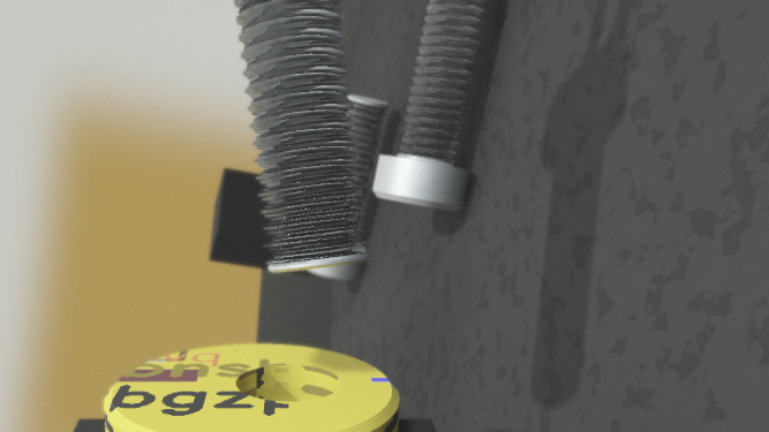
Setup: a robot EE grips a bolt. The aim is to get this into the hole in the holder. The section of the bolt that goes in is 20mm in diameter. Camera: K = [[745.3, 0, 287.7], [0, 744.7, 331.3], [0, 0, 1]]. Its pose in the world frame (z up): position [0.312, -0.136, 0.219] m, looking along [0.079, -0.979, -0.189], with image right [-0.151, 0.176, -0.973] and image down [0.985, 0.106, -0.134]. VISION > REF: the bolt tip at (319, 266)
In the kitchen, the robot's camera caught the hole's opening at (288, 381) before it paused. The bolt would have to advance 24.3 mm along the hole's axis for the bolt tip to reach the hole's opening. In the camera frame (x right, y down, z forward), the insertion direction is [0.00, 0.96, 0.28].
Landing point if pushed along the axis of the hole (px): (317, 386)
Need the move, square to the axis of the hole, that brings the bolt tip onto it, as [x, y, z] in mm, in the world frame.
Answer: [0.3, -3.8, 5.2]
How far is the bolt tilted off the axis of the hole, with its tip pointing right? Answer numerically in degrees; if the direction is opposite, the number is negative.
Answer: 7.2
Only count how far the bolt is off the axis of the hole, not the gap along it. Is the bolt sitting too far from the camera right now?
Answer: No
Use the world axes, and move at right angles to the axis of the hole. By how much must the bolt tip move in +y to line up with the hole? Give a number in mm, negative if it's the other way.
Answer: -3.8
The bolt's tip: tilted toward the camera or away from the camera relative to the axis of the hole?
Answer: Toward
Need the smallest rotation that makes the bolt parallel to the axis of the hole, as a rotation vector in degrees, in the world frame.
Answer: [-3, -5, -10]
